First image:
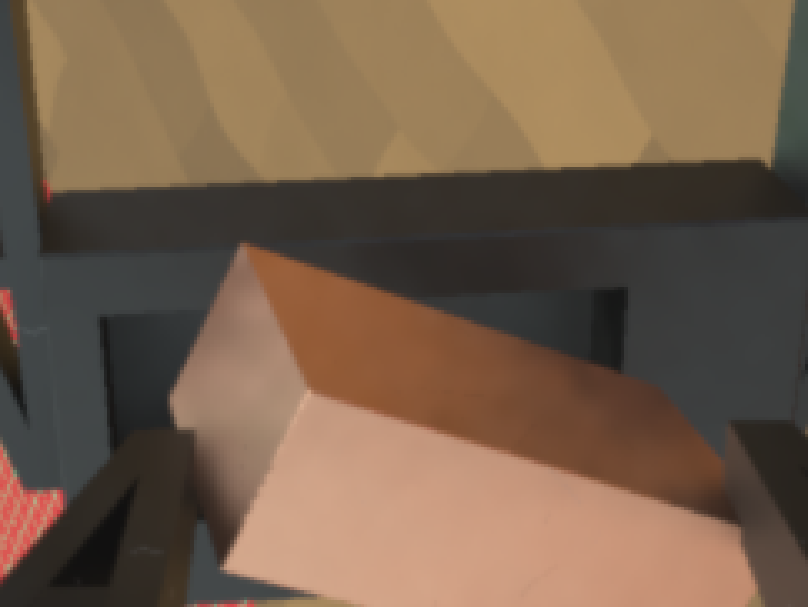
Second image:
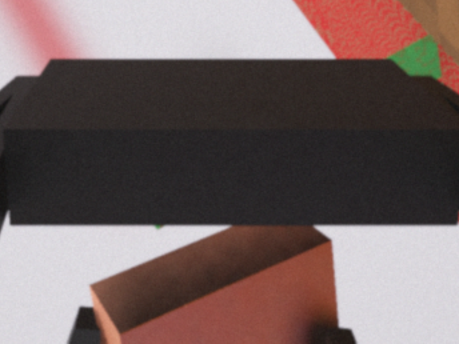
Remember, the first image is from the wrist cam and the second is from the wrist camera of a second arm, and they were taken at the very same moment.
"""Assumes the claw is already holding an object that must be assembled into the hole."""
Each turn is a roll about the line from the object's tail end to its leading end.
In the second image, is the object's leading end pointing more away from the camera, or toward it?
toward
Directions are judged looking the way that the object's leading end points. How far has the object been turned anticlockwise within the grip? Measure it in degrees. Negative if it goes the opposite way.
-27
